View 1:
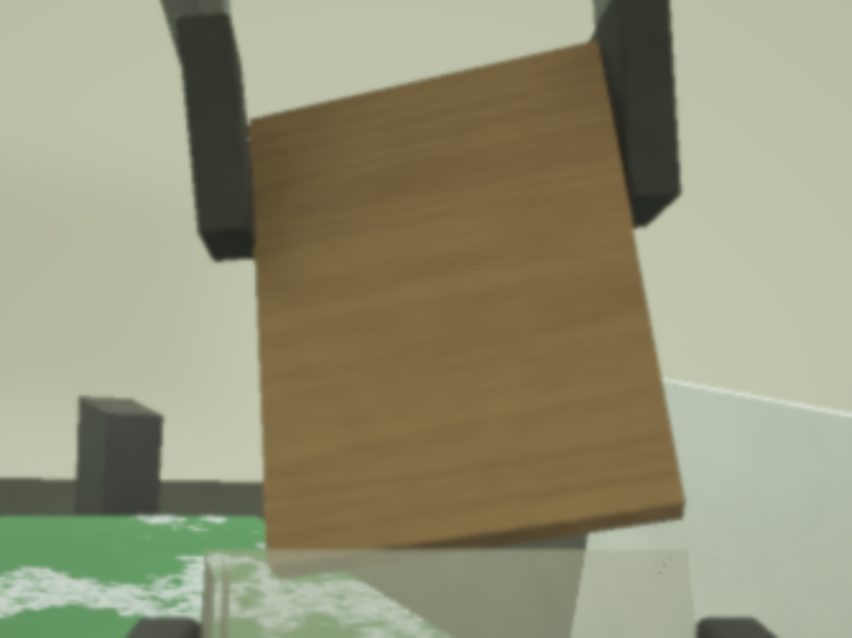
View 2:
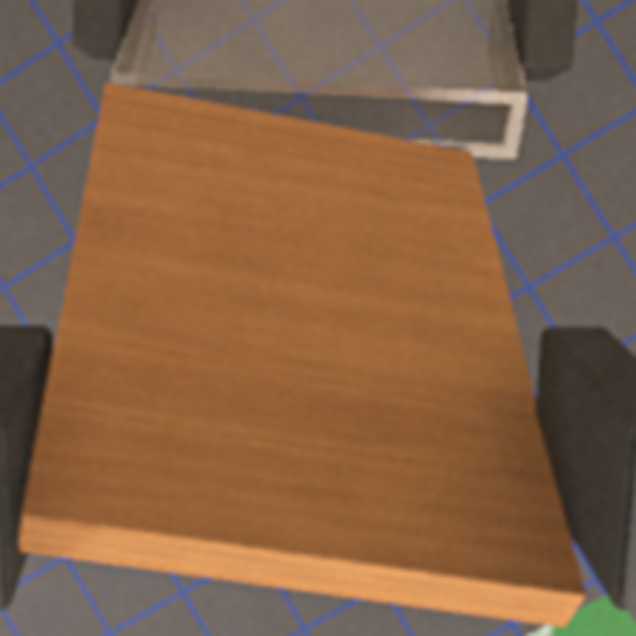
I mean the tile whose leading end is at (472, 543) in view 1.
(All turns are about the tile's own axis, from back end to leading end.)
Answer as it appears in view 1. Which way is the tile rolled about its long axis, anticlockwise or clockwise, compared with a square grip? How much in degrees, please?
anticlockwise, 12 degrees
